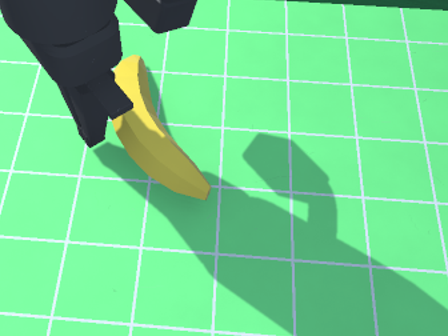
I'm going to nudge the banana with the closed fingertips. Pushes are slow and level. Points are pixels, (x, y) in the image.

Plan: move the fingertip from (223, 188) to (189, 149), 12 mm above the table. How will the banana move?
It slides along with almost no turn.
